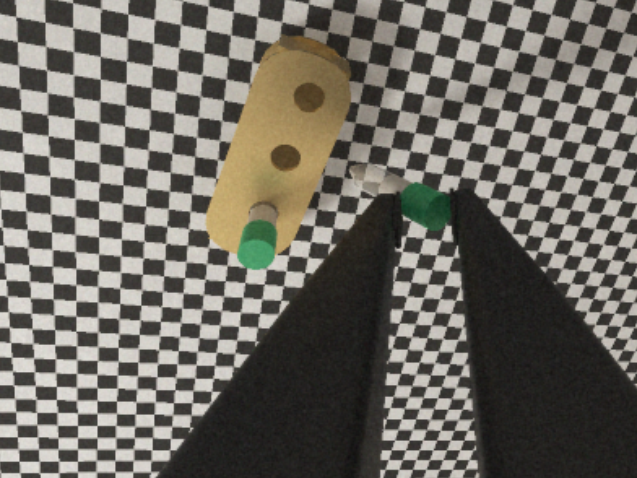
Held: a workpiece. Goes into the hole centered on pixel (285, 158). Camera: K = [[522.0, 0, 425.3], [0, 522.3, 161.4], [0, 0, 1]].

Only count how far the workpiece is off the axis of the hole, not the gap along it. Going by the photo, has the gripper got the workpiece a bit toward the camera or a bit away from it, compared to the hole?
A bit away from the camera, 3.8 mm.
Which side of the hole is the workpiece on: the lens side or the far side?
the far side
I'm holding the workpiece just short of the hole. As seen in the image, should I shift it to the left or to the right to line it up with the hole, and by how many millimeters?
To the left, 22.5 mm
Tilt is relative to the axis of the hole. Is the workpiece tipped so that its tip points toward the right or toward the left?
Its tip points toward the left.
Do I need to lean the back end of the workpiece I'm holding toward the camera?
No.
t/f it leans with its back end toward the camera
true
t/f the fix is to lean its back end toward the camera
false
